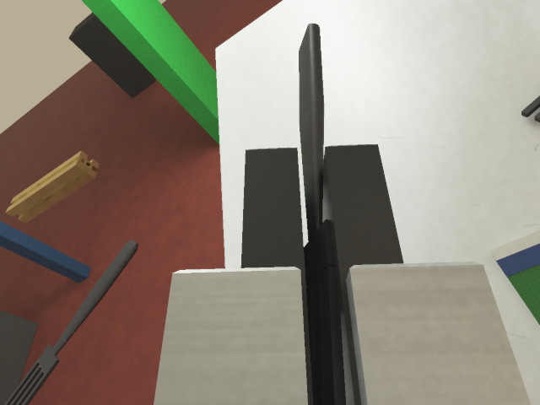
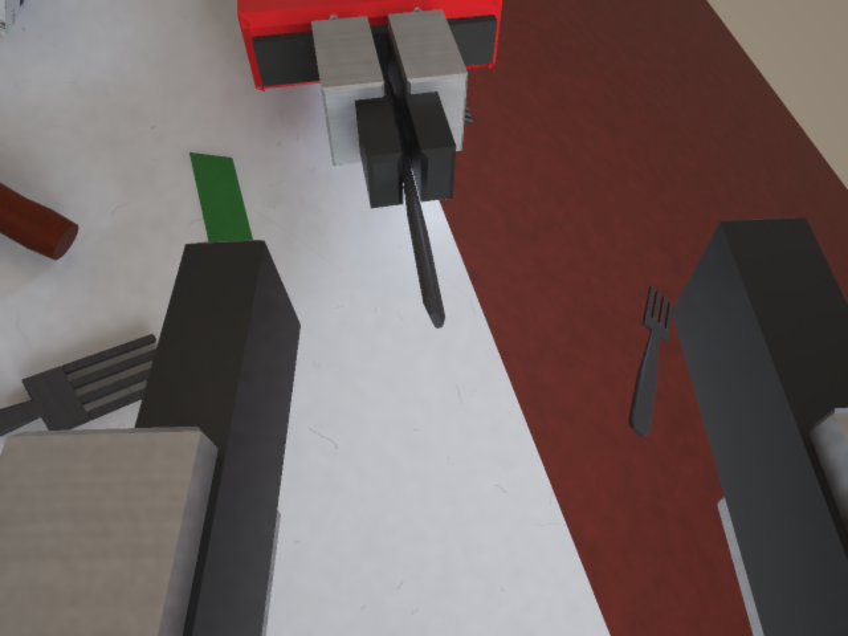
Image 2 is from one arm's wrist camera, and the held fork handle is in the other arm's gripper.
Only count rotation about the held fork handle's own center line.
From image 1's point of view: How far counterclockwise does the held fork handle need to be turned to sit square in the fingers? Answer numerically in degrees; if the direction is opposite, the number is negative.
16.9

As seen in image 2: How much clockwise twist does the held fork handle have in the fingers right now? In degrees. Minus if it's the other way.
-16.9

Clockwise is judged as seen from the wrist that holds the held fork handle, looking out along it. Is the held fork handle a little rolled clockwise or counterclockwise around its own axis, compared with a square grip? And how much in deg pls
Clockwise, 16.9°
